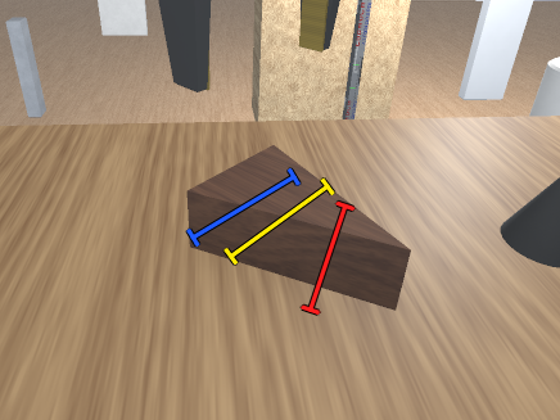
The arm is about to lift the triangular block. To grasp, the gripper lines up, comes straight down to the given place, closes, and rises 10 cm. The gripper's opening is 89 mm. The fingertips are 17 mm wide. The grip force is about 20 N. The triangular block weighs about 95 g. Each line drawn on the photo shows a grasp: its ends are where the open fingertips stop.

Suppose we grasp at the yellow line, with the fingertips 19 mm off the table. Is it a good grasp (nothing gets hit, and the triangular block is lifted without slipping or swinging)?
Yes
